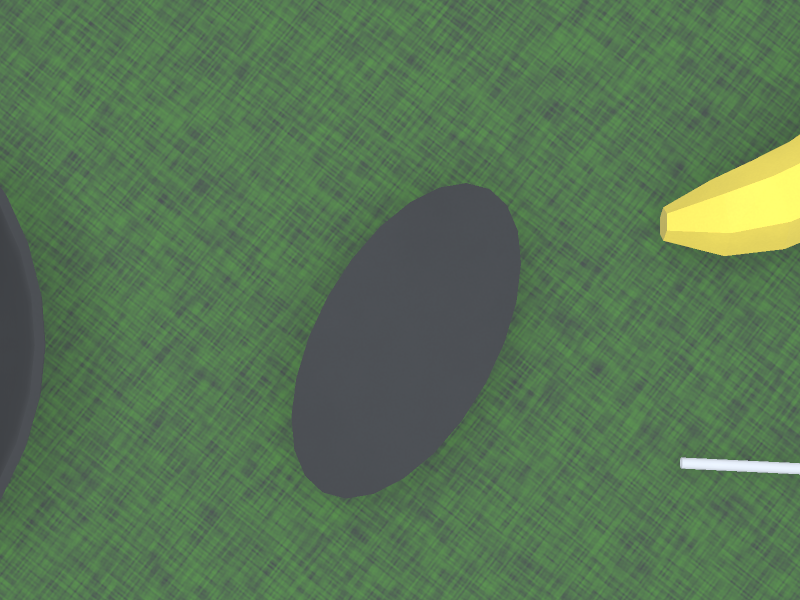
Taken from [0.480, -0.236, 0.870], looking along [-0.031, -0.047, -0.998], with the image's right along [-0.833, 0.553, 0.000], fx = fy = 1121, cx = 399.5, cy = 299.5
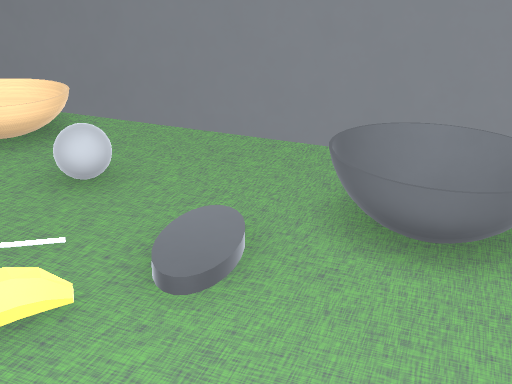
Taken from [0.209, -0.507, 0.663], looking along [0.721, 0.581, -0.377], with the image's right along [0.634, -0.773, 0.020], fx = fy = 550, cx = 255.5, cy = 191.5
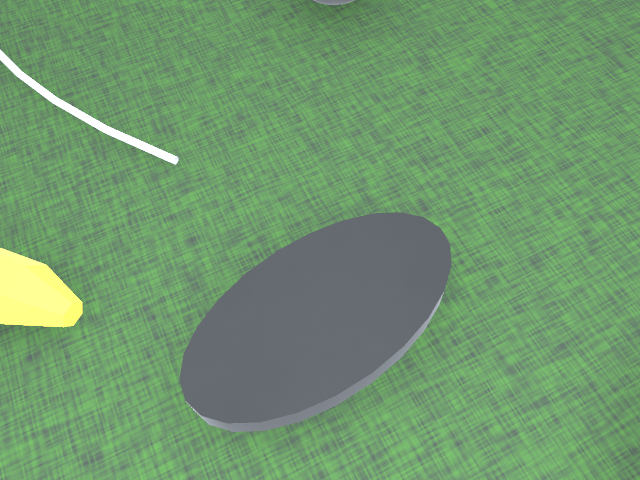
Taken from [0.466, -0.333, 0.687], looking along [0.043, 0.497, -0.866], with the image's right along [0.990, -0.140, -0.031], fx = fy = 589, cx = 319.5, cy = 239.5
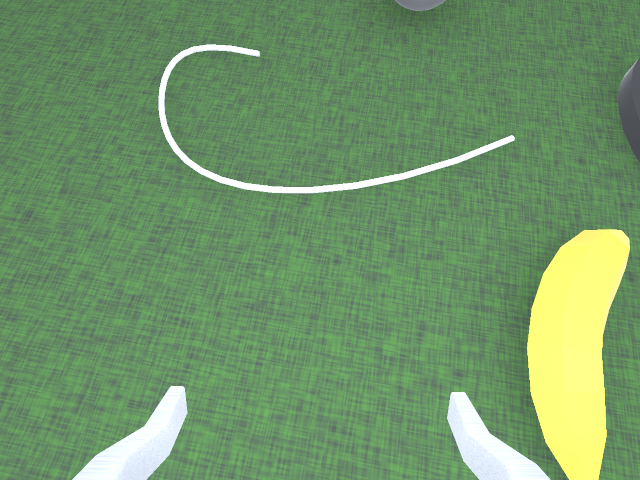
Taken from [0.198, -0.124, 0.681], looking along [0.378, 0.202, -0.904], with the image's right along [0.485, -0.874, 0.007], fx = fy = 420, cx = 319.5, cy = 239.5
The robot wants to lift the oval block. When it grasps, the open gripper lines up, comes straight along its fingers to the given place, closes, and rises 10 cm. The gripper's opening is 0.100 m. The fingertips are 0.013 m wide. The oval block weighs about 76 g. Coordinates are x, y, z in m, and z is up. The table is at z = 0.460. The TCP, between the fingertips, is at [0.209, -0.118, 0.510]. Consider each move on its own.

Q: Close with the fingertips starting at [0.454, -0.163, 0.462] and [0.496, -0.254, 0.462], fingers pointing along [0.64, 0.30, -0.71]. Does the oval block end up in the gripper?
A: No

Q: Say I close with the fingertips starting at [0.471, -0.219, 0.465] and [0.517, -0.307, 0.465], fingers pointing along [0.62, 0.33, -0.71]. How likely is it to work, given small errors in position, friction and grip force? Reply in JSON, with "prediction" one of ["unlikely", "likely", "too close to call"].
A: {"prediction": "unlikely"}

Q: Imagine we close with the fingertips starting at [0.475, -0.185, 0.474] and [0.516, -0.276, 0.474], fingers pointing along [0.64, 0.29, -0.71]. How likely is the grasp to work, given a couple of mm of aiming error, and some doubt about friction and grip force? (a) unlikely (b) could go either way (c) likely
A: c

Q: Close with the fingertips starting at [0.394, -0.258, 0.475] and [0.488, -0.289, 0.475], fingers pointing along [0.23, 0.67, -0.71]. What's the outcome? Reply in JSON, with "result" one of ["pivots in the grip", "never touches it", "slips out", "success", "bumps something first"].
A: {"result": "slips out"}

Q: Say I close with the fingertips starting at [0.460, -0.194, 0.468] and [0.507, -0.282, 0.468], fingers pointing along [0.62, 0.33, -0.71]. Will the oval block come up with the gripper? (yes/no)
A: yes

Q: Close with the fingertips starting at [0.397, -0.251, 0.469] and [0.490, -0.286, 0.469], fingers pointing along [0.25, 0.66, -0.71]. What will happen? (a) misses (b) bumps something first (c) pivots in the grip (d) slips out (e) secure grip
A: d

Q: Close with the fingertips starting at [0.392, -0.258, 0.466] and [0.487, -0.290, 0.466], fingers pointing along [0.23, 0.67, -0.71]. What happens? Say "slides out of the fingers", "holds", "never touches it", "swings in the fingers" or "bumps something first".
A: slides out of the fingers

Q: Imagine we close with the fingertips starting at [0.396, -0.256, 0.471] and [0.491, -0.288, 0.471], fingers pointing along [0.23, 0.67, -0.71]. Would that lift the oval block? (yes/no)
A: no

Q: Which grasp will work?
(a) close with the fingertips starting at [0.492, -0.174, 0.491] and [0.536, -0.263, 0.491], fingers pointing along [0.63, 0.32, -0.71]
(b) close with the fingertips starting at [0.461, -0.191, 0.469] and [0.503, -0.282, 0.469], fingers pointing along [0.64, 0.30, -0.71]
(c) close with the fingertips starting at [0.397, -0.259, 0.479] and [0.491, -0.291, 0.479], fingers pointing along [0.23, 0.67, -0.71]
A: (b)
